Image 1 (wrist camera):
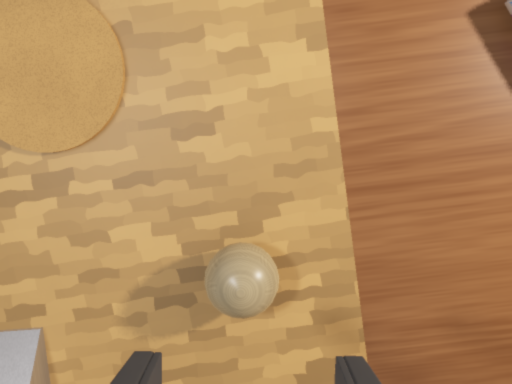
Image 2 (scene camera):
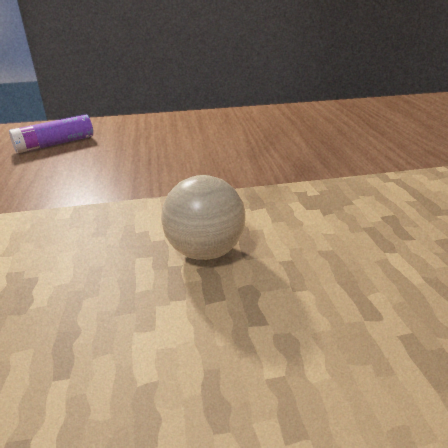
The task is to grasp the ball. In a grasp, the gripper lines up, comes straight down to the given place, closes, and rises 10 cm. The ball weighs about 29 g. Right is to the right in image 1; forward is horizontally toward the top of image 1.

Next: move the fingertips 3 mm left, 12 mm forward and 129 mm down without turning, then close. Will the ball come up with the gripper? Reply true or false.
false

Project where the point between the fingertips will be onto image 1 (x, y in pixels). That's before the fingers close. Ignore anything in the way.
(246, 240)

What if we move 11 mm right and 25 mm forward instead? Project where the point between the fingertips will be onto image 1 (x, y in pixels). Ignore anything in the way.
(285, 293)

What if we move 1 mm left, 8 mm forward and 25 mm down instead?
(245, 315)

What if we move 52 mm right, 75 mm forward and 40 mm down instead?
(382, 132)

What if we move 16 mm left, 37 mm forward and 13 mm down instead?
(200, 246)

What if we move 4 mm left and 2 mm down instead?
(234, 370)

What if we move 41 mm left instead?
(113, 373)
